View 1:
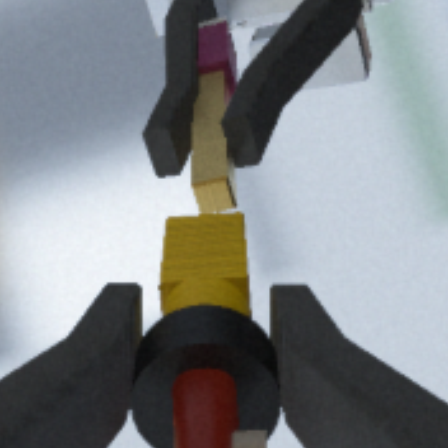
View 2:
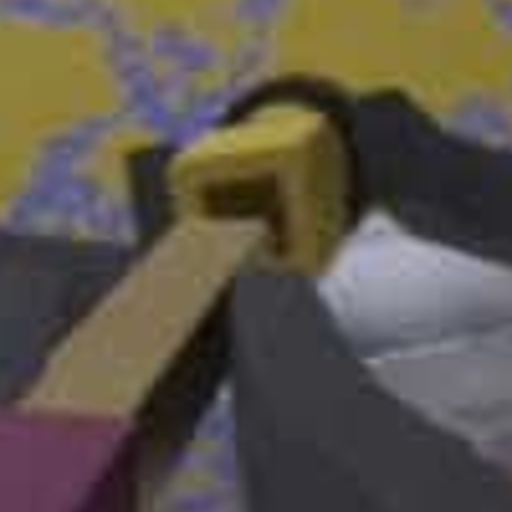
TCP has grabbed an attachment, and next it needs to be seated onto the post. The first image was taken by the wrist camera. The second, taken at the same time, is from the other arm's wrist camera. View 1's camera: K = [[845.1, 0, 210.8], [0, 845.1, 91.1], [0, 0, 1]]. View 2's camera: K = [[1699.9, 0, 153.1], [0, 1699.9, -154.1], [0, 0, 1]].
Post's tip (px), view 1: [214, 197]
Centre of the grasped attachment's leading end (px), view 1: [207, 247]
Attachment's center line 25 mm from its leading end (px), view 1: [206, 325]
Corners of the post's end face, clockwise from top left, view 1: [194, 188], [225, 180], [233, 207], [203, 214]
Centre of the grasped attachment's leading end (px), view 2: [246, 220]
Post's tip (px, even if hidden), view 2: [226, 260]
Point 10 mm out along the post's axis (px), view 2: [243, 238]
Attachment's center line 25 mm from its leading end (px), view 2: [279, 182]
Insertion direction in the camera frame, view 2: [-0.22, 0.00, -0.98]
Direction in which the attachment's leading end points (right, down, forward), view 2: [-0.22, -0.02, -0.98]
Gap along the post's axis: 20 mm
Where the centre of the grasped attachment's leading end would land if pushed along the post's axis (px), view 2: [212, 263]
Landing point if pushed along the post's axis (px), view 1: [207, 198]

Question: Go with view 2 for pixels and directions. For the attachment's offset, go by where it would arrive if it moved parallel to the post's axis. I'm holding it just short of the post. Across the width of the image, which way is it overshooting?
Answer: To the left.

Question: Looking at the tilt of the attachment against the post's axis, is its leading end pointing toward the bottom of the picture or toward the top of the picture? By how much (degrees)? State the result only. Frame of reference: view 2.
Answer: 1° up

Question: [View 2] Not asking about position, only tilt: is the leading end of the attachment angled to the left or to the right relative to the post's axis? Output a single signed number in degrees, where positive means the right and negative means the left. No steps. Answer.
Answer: 0

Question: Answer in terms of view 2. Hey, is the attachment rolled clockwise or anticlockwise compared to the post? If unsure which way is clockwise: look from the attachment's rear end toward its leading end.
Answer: Clockwise

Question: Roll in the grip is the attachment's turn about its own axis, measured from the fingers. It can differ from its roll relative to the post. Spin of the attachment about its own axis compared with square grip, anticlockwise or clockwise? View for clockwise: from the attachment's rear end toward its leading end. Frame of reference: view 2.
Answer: Anticlockwise
